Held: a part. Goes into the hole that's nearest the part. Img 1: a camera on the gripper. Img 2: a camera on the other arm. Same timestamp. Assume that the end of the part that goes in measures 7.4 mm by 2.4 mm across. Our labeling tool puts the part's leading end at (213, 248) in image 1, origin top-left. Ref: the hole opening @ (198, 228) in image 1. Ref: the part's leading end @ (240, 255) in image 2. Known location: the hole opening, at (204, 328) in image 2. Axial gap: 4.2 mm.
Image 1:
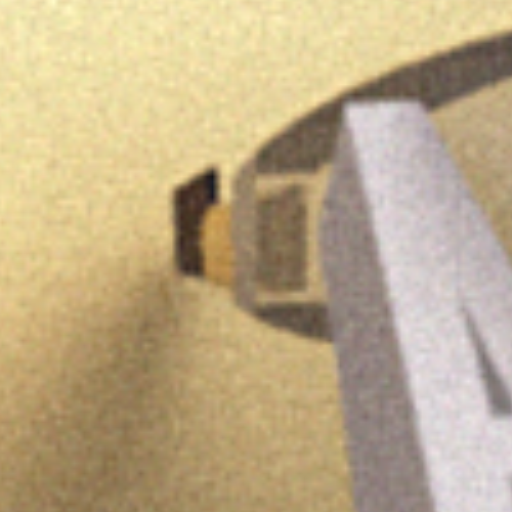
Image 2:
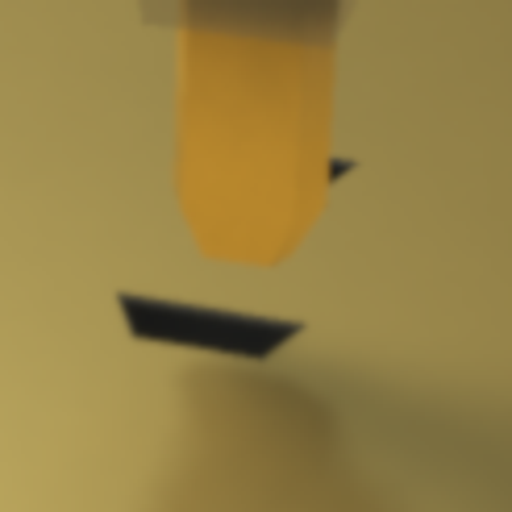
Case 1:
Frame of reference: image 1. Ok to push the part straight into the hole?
Not yet. Swing the part's rear end 4° toward the bottom of the picture and 3° nearer to the camera, pivoting on its leading end. Turn it 4° anticlockwise, as seen from its rear end. Move the part 1.4 mm toward the top of the picture. Then guide it straight in.
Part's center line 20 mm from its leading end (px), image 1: (322, 231)
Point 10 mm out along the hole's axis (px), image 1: (237, 230)
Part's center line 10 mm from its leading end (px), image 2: (250, 47)
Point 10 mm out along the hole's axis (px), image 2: (223, 135)
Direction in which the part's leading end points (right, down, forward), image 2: [-0.02, 0.77, 0.64]
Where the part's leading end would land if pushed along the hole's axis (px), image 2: (232, 334)
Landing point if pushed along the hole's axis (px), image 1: (197, 246)
